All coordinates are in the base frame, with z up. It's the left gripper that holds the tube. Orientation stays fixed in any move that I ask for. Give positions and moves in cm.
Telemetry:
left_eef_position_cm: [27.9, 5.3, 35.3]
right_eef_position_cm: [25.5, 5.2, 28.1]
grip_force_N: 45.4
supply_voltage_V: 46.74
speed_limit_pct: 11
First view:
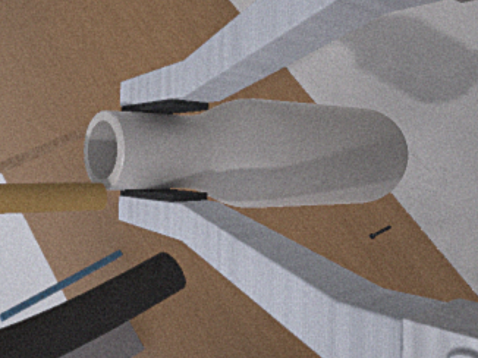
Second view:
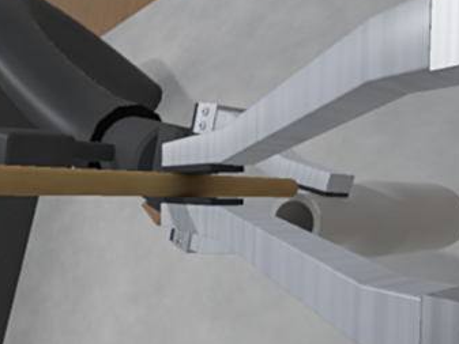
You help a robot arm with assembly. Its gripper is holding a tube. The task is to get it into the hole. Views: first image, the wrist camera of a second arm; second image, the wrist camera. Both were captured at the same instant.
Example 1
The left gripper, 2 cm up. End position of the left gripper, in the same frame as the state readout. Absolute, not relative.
[27.9, 5.3, 37.3]
